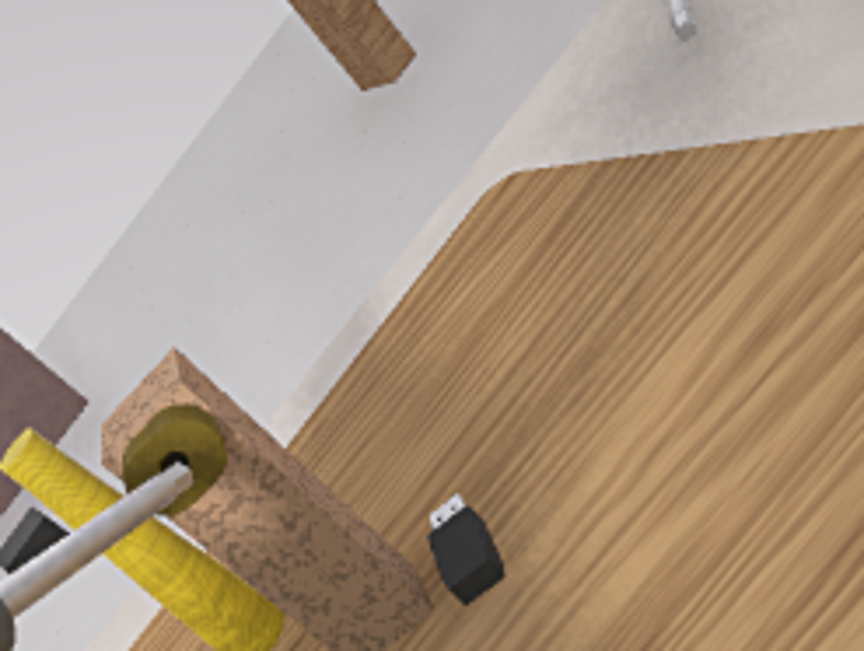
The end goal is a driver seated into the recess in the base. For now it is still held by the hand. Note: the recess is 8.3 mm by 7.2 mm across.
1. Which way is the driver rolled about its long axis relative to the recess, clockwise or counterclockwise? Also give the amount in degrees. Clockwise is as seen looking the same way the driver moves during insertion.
Can't tell exactly from this view: somewhere between 7 degrees clockwise and 25 degrees counterclockwise. A closer look or another angle would help.
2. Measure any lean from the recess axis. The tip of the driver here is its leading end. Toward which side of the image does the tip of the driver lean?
Right
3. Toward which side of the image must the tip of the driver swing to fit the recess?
Left
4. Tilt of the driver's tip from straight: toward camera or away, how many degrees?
Away, 10°
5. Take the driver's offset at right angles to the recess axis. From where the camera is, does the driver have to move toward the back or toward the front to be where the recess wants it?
back
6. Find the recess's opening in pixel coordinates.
[175, 465]
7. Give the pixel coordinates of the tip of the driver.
[181, 476]
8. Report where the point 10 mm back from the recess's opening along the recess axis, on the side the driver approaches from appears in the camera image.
[178, 483]
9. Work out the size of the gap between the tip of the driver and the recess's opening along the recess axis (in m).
0.013 m
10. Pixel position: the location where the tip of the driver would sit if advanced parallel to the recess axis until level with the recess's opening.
[178, 454]
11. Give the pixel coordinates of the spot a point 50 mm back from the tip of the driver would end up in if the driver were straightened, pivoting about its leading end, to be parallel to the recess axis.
[197, 581]
